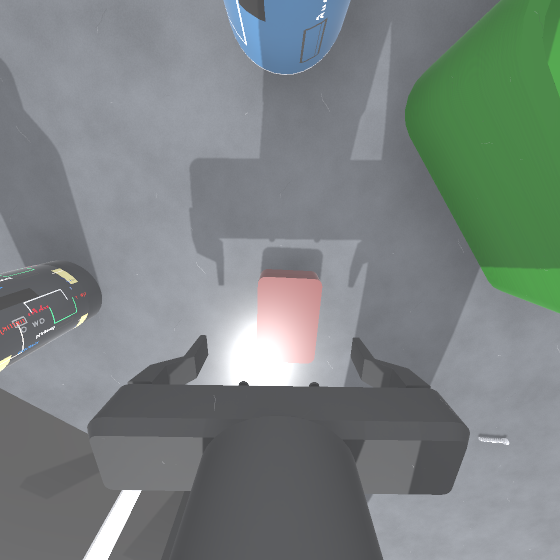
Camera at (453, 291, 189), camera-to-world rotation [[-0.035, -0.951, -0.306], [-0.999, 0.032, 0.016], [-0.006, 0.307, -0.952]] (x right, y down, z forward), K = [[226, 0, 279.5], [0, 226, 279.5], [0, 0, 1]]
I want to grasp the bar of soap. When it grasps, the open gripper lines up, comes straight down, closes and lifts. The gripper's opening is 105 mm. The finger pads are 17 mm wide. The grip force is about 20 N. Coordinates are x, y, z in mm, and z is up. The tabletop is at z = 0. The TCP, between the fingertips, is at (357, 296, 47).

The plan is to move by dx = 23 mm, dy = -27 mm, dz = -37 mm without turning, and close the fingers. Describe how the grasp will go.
It's held firmly, and lifts cleanly.

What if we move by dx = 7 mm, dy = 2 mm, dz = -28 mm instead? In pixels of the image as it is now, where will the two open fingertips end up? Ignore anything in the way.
(213, 319) and (339, 320)

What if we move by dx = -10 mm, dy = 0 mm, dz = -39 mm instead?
(222, 330) and (338, 331)

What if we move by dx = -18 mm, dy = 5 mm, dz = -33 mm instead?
(216, 341) and (334, 343)

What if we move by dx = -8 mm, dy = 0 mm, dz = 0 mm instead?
(208, 354) and (350, 356)
